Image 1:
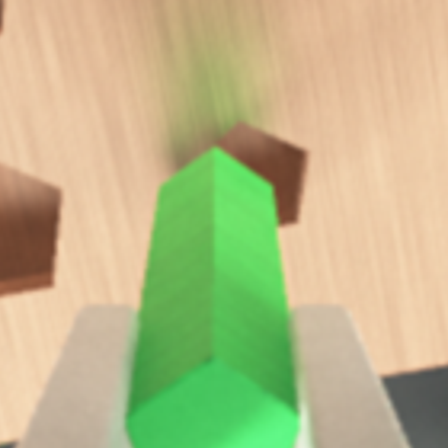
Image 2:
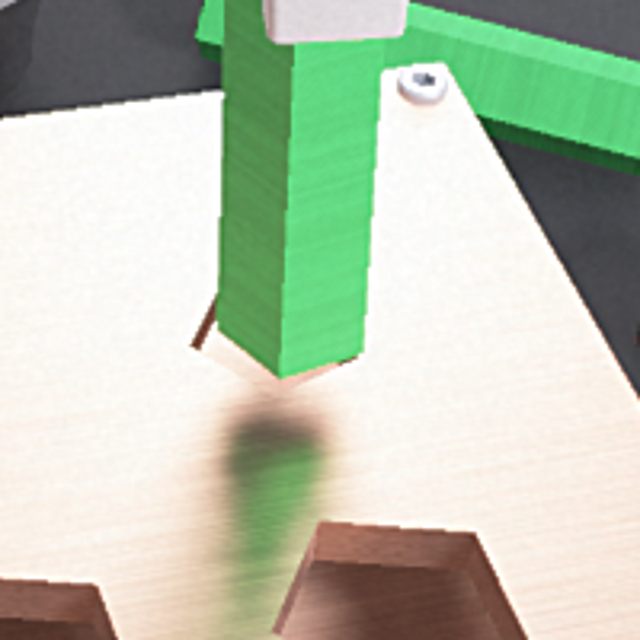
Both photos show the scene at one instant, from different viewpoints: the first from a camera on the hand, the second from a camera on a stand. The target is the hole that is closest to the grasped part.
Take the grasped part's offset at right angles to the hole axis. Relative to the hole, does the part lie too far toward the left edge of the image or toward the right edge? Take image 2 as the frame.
It lies too far toward the right edge.
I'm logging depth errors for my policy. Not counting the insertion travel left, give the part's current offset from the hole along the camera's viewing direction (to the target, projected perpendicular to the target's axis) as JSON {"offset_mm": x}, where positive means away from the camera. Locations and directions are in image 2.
{"offset_mm": -5.7}
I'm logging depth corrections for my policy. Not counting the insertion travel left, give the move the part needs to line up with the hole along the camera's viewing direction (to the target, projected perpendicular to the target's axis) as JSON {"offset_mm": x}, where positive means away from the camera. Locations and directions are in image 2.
{"offset_mm": 5.7}
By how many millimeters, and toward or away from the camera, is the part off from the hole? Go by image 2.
5.7 mm toward the camera.
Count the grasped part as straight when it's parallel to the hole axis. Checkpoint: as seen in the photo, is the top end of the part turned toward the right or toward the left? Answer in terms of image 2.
left
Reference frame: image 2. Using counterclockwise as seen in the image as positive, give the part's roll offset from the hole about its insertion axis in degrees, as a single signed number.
-10.9
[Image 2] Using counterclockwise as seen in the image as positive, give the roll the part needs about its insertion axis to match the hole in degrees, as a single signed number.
10.9
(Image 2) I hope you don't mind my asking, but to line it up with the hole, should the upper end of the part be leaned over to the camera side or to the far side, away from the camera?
Far side
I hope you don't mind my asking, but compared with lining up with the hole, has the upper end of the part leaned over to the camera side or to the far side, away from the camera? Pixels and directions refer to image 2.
Camera side
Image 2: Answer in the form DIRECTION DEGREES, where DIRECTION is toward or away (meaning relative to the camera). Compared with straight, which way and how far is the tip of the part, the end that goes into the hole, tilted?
away 1.7
